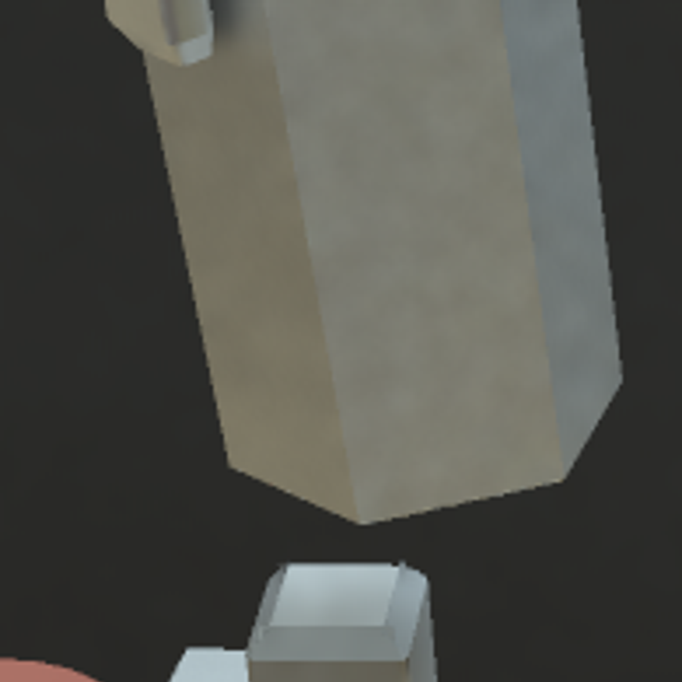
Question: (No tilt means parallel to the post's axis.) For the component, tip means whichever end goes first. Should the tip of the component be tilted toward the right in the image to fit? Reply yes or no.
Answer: no
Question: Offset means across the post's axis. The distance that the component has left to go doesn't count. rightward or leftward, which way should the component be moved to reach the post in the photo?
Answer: leftward
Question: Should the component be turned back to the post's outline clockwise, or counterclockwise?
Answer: clockwise
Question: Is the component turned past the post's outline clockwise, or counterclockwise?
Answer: counterclockwise
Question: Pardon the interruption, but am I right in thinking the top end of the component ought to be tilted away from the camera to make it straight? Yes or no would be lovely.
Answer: No
